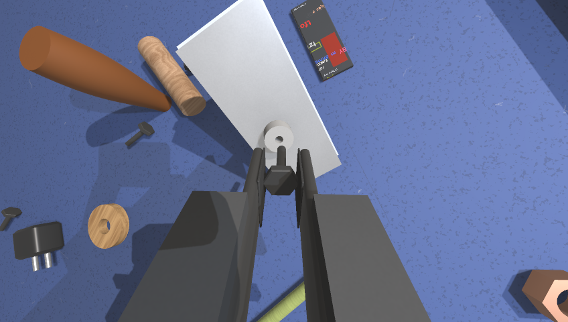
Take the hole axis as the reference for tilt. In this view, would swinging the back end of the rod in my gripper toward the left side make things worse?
Yes
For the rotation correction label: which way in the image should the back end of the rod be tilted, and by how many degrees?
Right, 8°
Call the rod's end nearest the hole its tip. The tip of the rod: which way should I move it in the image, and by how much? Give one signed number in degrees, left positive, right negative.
8°
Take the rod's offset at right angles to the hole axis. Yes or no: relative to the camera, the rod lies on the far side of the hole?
No
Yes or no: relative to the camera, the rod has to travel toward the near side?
No
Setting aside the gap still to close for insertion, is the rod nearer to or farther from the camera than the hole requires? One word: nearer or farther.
nearer
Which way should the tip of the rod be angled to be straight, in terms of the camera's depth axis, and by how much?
Toward the camera, 3°
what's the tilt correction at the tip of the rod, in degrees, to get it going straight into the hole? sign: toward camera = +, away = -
+3°
